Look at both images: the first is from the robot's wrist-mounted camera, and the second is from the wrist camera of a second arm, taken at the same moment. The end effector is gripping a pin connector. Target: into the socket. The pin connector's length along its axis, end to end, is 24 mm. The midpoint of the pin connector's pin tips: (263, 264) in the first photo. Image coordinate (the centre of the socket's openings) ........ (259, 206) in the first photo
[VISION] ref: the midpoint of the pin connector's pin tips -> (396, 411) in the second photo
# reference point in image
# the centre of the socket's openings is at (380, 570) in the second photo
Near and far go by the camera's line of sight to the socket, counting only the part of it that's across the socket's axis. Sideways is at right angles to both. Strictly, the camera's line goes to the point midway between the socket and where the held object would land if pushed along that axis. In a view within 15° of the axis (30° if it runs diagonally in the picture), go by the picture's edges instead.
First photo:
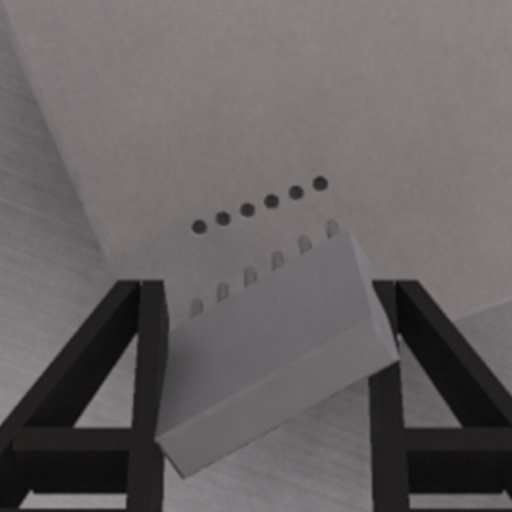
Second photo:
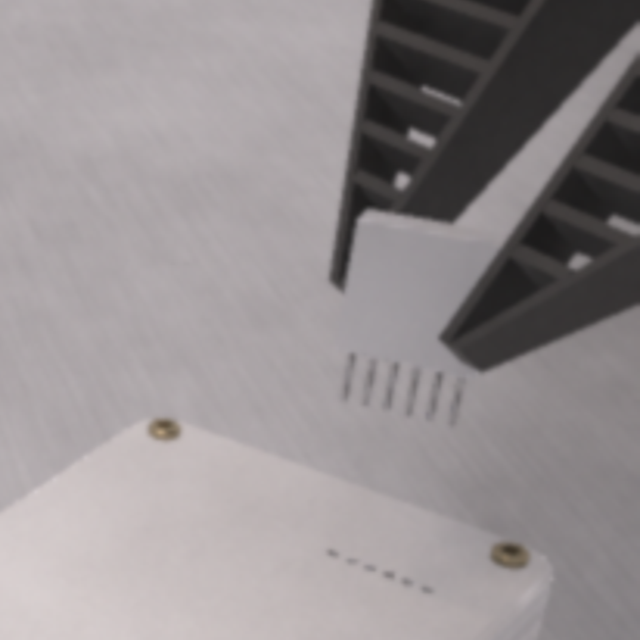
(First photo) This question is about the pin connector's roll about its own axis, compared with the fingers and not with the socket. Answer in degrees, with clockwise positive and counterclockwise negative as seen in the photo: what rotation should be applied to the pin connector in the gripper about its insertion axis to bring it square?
+31°
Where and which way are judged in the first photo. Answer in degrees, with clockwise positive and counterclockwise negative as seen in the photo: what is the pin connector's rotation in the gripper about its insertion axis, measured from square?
-31°
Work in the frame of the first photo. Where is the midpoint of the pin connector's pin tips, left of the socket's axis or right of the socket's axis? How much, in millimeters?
0 mm
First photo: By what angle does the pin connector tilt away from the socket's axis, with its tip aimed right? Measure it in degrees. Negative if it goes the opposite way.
-1
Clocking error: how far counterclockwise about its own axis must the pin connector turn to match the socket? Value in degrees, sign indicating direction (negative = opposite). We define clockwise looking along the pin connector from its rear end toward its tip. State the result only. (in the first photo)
-11
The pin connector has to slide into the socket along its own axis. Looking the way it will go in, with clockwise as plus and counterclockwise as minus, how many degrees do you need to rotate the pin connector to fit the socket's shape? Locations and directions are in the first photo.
+11°
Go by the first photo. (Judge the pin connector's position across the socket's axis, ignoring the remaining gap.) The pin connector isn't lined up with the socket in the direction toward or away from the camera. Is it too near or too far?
Too near
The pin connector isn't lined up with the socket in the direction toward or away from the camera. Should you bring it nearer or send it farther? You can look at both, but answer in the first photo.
Farther
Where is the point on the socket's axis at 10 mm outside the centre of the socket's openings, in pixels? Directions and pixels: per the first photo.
(260, 240)
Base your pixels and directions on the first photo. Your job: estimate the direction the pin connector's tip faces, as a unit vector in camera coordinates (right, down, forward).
[-0.04, -0.33, 0.94]
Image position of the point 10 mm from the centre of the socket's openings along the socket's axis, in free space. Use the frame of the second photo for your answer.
(394, 504)
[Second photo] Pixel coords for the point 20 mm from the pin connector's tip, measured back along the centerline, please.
(428, 255)
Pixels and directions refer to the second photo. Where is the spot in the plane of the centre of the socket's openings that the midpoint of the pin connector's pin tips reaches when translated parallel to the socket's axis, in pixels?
(362, 575)
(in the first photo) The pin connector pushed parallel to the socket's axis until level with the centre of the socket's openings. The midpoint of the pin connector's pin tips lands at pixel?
(261, 180)
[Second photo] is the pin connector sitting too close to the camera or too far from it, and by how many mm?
too close to the camera, 2 mm
